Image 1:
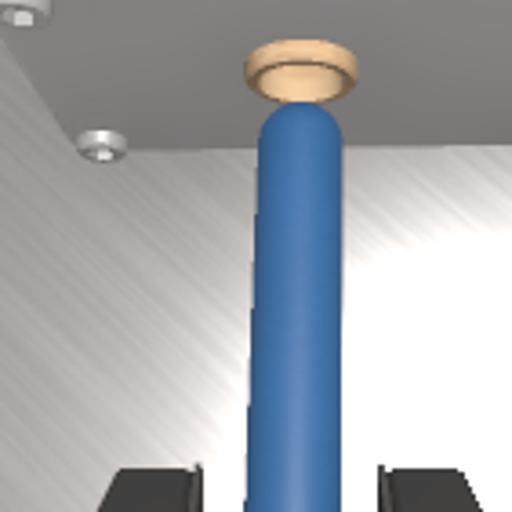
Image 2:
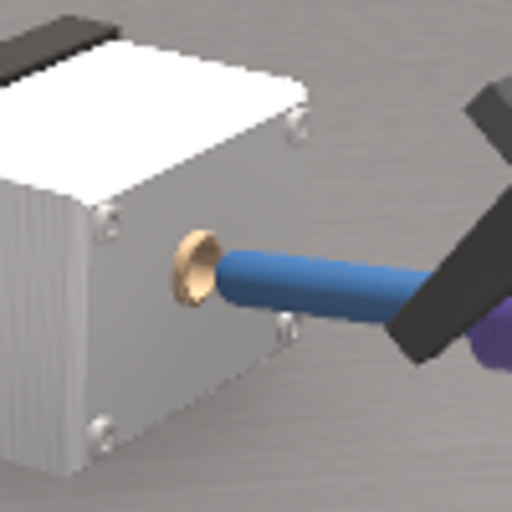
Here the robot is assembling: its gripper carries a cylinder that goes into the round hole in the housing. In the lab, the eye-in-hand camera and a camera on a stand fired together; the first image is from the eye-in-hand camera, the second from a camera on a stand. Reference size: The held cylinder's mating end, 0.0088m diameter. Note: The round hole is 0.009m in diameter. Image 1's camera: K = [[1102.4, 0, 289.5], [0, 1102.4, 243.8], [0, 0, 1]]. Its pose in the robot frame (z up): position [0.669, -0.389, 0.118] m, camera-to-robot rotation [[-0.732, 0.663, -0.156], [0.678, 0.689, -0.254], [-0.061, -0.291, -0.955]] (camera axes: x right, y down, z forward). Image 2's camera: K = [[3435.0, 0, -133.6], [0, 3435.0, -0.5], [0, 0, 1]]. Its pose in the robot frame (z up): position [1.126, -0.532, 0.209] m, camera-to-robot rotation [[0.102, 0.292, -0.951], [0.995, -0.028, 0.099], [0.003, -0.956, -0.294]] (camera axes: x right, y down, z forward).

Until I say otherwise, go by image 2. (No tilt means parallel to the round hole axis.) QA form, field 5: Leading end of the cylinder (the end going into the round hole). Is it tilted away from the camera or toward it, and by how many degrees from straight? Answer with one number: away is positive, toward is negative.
3°
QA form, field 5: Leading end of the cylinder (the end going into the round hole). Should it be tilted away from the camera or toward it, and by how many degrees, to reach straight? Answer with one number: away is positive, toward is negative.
-3°
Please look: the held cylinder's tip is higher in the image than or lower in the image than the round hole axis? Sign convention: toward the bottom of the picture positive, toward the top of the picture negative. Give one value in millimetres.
0.1
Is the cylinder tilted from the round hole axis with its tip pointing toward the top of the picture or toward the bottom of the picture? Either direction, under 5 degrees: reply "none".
Down
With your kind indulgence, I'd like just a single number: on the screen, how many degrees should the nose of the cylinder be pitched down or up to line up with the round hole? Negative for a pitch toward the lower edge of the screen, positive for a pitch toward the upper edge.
+6°
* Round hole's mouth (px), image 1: (301, 83)
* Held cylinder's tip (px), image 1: (301, 108)
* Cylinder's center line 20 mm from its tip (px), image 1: (297, 287)
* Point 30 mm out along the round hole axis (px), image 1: (299, 367)
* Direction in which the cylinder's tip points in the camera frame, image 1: [0.02, -0.91, 0.41]
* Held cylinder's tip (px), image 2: (218, 275)
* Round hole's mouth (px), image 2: (203, 270)
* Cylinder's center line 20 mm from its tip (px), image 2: (331, 289)
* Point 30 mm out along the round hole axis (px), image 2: (374, 315)
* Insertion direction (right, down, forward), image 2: [-0.79, -0.18, 0.58]
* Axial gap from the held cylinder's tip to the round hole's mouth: 2.8 mm
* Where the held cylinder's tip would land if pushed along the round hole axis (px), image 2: (203, 271)
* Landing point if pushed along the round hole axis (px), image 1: (301, 84)
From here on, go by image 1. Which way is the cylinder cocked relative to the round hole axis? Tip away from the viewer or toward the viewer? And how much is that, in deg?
Away, 7 degrees
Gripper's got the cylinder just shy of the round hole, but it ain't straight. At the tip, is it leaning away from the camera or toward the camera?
Away
